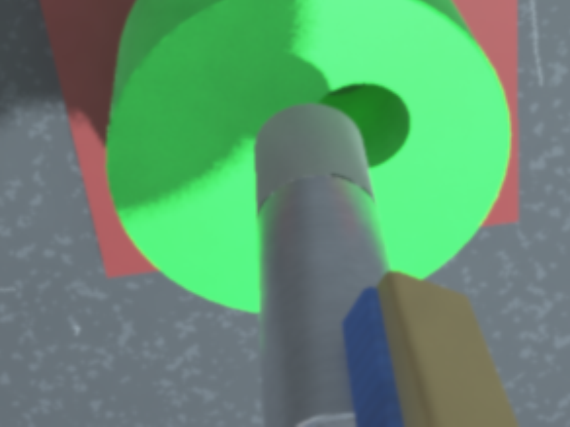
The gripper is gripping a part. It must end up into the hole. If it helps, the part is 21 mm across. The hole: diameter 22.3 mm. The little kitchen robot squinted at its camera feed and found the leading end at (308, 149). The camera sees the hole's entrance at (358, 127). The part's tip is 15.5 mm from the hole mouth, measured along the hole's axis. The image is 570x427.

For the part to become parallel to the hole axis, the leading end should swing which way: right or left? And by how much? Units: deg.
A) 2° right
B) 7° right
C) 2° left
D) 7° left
C

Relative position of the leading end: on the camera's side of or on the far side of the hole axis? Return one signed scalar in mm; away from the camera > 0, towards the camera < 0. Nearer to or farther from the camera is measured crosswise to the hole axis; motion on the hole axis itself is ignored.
-9

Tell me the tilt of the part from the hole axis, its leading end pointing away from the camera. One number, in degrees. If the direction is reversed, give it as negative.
3

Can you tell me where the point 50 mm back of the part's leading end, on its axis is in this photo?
(334, 350)

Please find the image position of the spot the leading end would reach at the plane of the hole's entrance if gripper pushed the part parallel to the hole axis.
(298, 105)
